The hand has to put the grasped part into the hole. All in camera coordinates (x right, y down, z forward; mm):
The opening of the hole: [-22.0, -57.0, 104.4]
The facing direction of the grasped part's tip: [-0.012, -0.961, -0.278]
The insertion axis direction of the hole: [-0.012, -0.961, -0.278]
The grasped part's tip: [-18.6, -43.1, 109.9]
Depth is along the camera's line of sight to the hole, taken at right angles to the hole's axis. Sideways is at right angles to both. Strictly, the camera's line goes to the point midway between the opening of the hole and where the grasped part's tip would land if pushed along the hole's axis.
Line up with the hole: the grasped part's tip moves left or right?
left
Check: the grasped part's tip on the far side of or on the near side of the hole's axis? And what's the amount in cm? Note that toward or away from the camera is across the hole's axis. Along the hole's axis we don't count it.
0.1 cm to the far side
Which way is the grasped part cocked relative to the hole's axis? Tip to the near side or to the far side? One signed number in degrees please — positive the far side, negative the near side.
0
